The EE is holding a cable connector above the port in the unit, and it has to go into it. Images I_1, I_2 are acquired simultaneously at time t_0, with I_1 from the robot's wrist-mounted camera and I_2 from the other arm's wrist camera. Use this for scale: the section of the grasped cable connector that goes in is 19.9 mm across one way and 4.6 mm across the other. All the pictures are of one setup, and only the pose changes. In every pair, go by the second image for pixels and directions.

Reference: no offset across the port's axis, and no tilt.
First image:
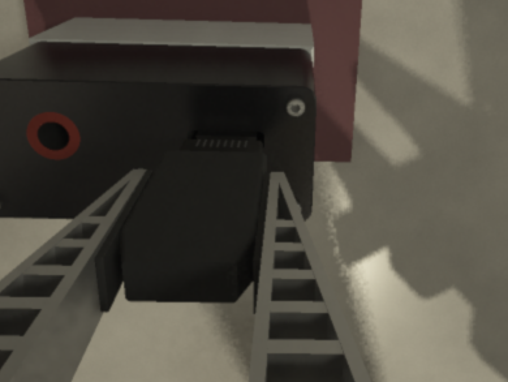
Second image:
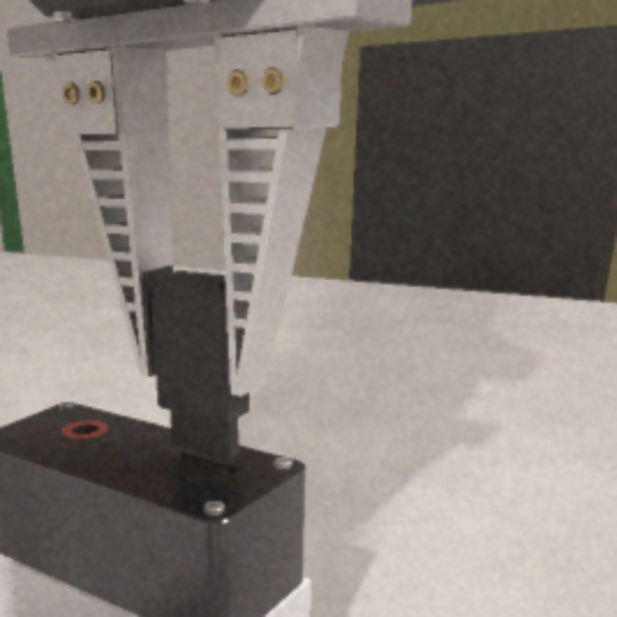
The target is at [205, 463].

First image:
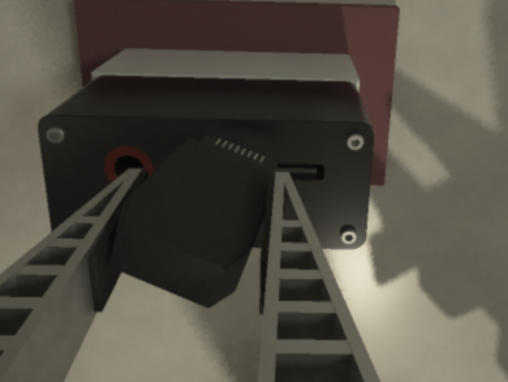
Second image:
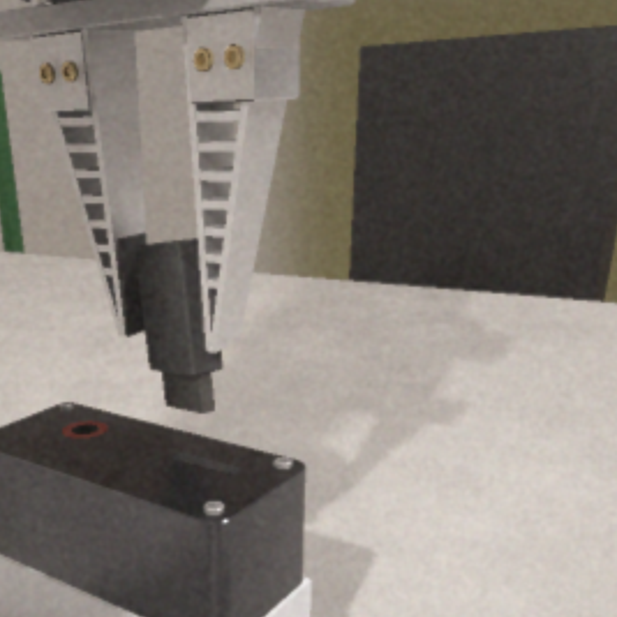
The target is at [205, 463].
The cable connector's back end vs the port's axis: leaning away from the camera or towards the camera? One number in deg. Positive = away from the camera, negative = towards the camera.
8
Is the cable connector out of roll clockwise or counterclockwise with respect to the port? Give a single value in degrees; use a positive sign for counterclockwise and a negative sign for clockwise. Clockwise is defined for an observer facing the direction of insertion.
-18
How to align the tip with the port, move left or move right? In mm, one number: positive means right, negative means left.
4
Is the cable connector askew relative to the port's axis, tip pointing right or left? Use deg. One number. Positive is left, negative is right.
-4
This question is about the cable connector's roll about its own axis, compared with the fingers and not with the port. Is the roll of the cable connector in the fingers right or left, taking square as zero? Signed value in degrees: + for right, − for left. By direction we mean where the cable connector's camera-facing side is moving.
-18
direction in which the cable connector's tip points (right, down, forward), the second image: [0.11, 0.95, 0.29]

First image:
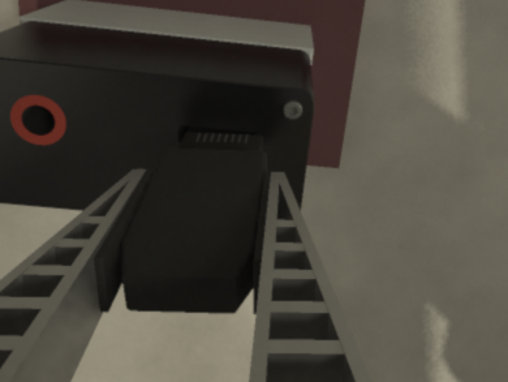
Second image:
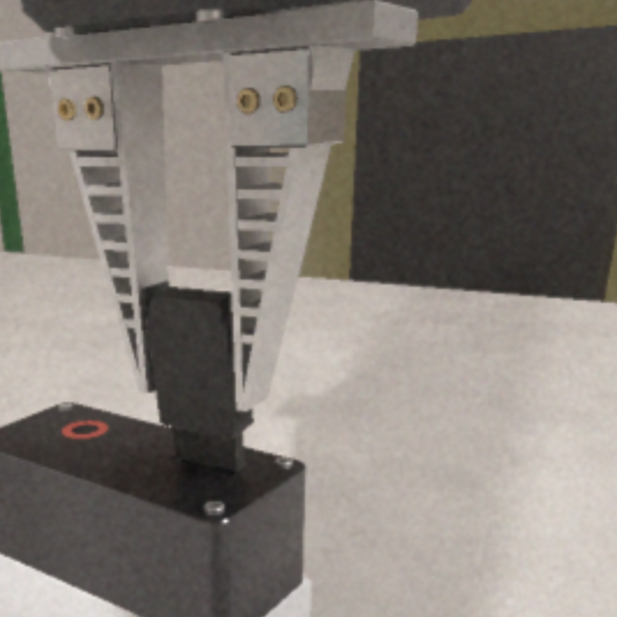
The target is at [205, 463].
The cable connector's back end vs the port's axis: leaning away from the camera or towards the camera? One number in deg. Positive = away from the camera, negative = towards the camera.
-5
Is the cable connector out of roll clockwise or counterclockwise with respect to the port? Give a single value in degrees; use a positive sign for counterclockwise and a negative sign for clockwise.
4
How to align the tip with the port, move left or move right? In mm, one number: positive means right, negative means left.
-1
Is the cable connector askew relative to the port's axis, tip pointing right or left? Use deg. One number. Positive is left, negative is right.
-4
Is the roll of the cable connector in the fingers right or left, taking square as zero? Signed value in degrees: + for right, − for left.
0
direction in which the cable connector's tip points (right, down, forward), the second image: [0.10, 0.86, 0.49]

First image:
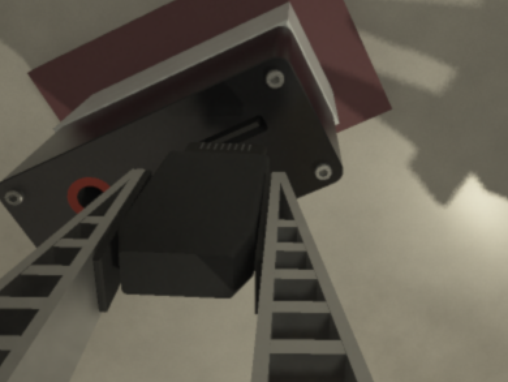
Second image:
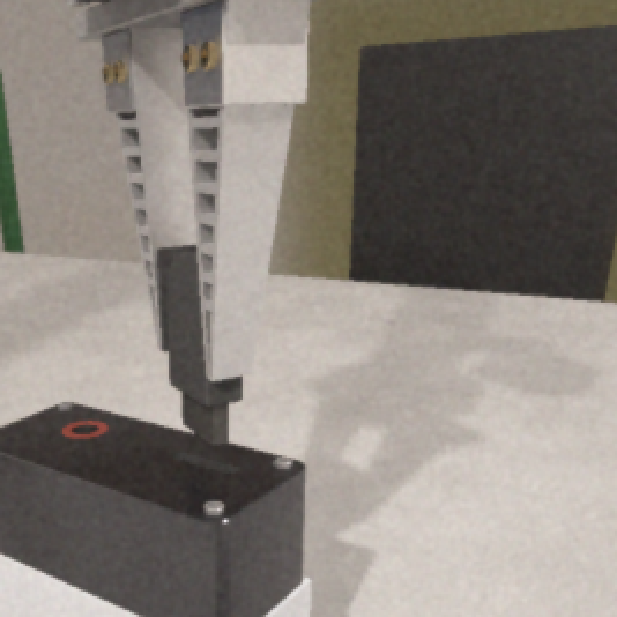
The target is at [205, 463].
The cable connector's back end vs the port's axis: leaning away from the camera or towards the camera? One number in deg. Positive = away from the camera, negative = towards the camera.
3
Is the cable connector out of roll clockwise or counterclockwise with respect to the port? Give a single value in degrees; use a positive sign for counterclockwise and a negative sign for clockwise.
-27
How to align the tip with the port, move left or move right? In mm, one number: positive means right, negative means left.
0
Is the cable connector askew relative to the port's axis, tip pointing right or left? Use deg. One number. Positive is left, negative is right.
2
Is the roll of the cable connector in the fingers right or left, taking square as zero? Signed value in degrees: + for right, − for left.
0
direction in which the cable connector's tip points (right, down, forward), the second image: [0.00, 0.93, 0.38]

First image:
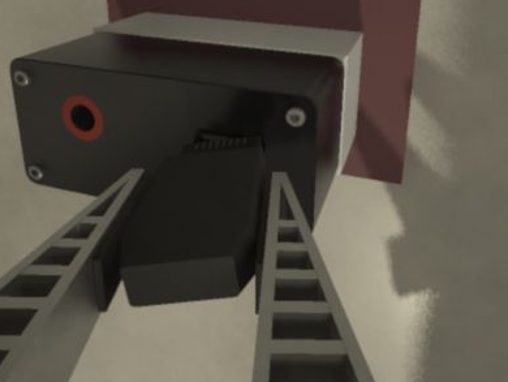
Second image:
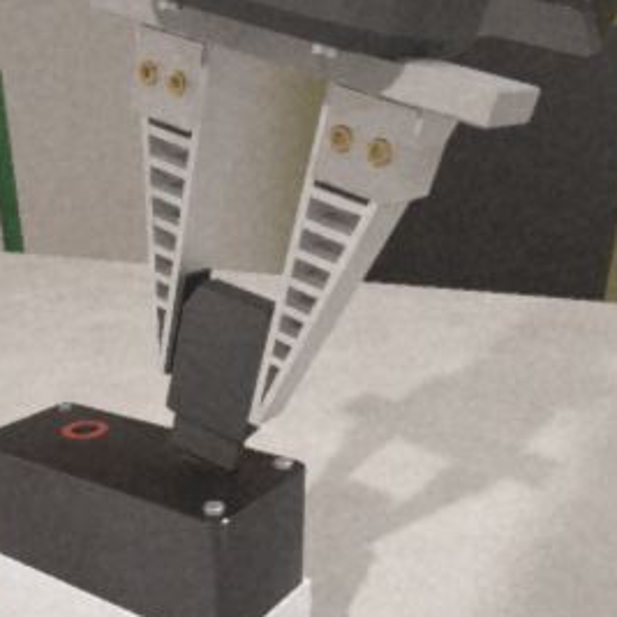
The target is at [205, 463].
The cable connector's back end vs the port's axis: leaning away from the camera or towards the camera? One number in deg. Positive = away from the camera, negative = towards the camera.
-10
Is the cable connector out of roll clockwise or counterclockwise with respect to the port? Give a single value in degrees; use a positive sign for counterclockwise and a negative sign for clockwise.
8
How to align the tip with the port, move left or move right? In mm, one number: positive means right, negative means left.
0
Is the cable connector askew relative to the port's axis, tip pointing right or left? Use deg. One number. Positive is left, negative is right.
12
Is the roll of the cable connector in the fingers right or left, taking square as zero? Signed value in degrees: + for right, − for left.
8
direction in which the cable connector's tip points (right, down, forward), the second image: [-0.18, 0.80, 0.57]

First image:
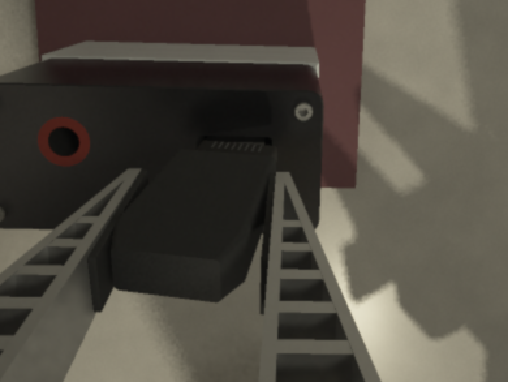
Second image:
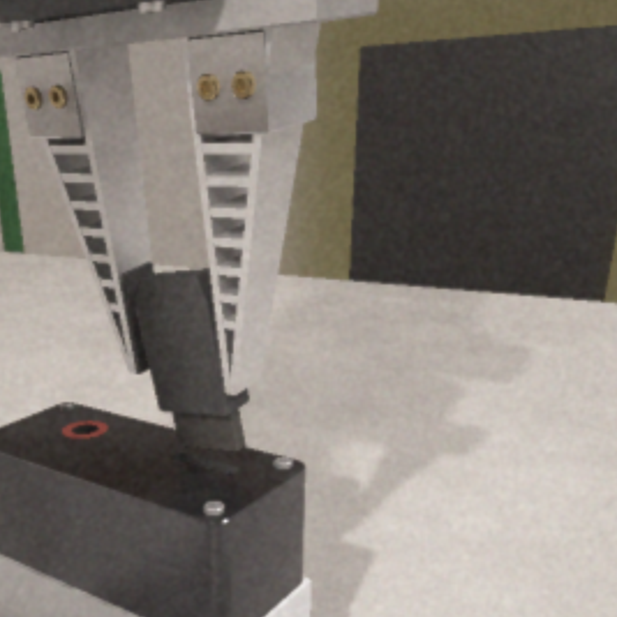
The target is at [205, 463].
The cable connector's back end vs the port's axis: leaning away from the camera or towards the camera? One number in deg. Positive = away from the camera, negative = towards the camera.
2
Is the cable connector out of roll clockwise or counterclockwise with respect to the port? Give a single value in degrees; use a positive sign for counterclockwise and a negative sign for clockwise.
0
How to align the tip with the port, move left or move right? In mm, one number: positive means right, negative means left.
-2
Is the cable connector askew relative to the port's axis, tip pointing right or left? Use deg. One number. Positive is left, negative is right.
-9
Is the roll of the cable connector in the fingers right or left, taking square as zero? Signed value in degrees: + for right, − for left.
0
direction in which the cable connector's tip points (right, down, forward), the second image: [0.20, 0.90, 0.39]
